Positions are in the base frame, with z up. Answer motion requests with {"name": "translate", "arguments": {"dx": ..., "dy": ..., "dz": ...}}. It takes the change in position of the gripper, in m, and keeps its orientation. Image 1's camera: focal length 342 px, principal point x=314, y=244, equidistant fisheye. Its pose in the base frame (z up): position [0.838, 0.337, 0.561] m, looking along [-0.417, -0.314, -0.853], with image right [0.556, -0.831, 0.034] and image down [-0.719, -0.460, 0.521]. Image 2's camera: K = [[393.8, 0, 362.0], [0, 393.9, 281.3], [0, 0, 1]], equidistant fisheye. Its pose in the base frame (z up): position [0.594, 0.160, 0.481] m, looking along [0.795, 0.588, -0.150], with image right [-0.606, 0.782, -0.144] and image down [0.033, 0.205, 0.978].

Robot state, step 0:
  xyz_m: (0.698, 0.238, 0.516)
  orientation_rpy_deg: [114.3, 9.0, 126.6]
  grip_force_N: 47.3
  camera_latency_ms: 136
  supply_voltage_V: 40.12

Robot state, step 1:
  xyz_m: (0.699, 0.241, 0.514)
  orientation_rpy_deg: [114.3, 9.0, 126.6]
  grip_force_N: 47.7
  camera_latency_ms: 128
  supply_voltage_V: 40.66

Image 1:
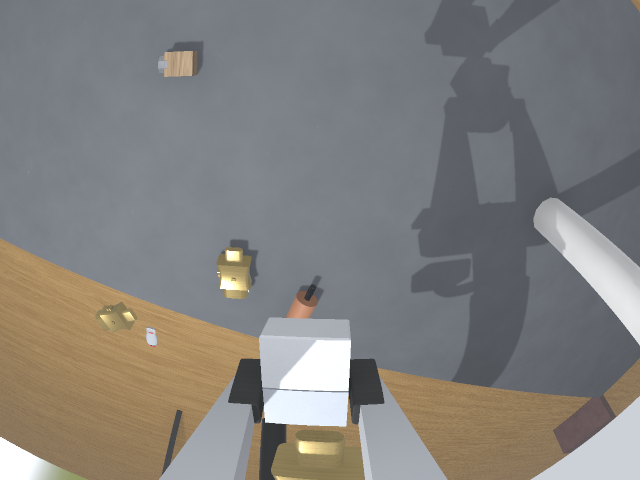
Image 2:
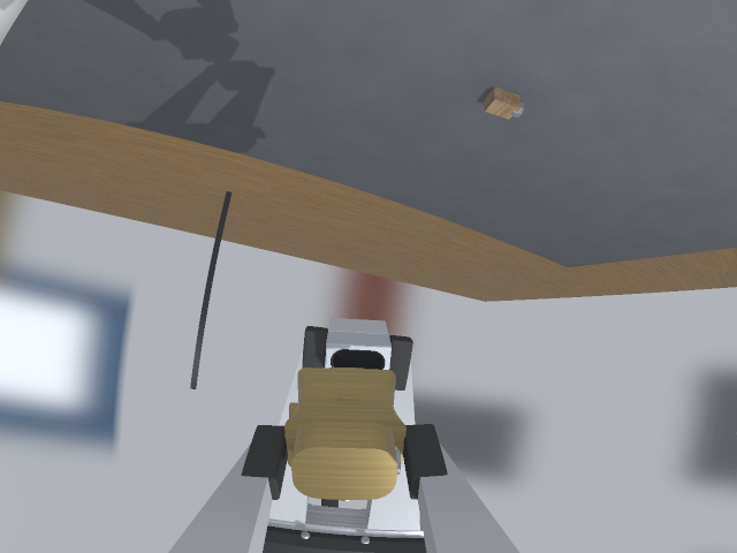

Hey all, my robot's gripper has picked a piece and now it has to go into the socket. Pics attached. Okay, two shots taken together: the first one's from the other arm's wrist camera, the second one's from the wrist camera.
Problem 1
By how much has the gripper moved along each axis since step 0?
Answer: (0.001, 0.003, -0.002)
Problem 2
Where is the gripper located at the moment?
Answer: (0.699, 0.241, 0.514)
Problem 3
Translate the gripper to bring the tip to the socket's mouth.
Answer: {"name": "translate", "arguments": {"dx": 0.007, "dy": 0.010, "dz": -0.006}}
